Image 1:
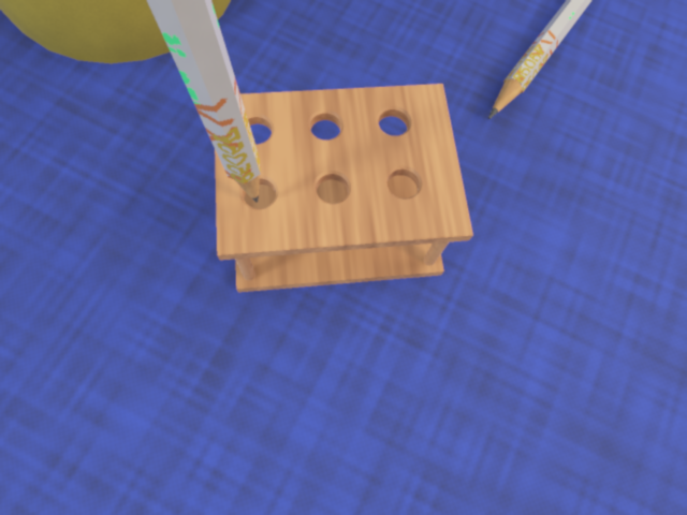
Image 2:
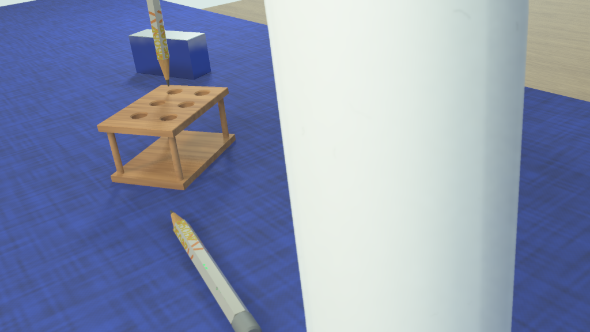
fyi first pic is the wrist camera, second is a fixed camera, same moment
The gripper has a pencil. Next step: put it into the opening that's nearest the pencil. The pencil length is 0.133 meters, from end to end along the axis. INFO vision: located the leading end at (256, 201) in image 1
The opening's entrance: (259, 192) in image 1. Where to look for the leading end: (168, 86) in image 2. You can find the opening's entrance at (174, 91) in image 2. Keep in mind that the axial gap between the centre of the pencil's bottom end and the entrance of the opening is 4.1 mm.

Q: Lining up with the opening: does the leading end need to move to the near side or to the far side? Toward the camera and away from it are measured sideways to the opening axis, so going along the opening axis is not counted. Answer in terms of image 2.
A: Near side

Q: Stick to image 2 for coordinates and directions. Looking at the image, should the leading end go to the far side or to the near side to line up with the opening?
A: Near side

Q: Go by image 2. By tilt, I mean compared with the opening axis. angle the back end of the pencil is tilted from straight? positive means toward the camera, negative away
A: -2°

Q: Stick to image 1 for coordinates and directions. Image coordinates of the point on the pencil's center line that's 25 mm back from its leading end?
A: (242, 163)

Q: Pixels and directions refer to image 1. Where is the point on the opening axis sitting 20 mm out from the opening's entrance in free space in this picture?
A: (251, 162)

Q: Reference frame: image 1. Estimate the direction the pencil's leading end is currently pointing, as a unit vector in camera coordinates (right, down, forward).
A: [-0.01, 0.31, 0.95]

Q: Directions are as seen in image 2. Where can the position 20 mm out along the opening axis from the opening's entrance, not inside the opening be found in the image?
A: (170, 67)

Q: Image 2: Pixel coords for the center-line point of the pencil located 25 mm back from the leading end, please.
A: (163, 55)

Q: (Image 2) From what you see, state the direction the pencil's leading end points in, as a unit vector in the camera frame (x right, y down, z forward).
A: [0.08, 0.91, 0.42]

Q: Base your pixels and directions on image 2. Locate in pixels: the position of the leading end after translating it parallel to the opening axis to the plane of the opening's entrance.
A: (169, 91)

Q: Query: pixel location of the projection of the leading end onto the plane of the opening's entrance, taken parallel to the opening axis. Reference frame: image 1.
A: (258, 206)
